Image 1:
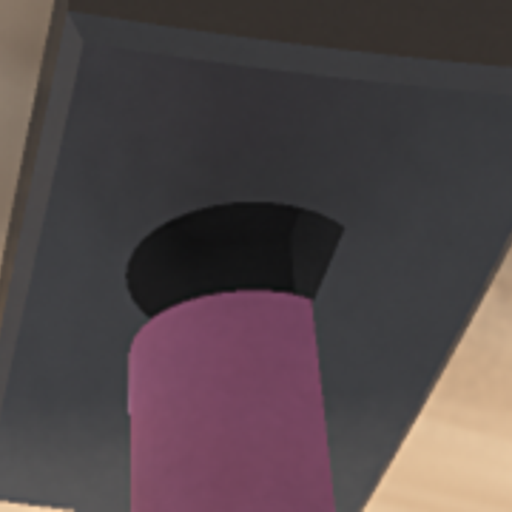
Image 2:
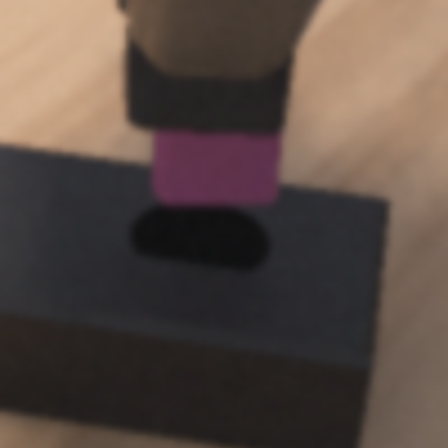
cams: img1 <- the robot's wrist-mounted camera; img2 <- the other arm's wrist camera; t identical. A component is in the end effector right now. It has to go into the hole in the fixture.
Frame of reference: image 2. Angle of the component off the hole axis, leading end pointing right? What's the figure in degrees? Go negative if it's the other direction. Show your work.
Leading end at (214, 183)
10 mm back along its center line: (221, 90)
If it were straight, that would be at (224, 89)
The difference has a component of 2.7 px left
At about 11.28 px/mm, that's 2.7 / 11.28 = 0.2 mm
Its rear end leans asin(0.2 / 10) = 1° that way, so its leading end points right
Answer: 1
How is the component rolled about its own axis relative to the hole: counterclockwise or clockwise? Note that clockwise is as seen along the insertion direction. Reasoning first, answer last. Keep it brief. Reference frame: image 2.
Across its leading end, its midline runs from (151, 183) to (277, 183)
Matched to the hole, that would run from (152, 175) to (277, 191)
So it's rolled about 12° counterclockwise
Answer: counterclockwise
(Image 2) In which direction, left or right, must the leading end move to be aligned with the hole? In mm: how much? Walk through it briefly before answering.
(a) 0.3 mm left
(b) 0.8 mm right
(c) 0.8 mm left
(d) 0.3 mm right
Leading end at (214, 183), hole at (200, 238)
Gap along the axis ≈ 6.0 mm
Pushed straight in, it lands at (209, 236)
Its miss has a component of 8.5 px right
Scale that way ≈ 10.67 px/mm
Offset = 8.5 / 10.67 = 0.8 mm
Answer: c
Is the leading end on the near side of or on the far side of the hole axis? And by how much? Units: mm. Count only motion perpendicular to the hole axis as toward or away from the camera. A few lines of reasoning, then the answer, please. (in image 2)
Image 2: leading end at (214, 183), hole at (200, 238)
Image 1: leading end at (243, 354), hole at (247, 278)
Let g be the gap along the axis, d the offset away from image 2's camera, and s the offset to the right in image 2
s ≈ 0.8 mm
In image 2 it looks 5.2 mm out along the axis: 0.82 g + 0.57 d = 5.2
In image 1 it looks -0.4 mm across the axis (right is positive): -0.99 d + 0.17 s = -0.4
Solving: g = 6.0 mm, d = 0.5 mm
Answer: 0.5 mm to the far side
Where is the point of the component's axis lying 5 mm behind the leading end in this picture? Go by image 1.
(249, 433)
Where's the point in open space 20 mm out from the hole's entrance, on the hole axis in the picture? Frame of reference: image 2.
(219, 51)
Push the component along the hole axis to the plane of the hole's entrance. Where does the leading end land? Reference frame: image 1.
(239, 268)
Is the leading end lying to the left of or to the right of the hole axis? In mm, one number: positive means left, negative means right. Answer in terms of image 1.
0.4
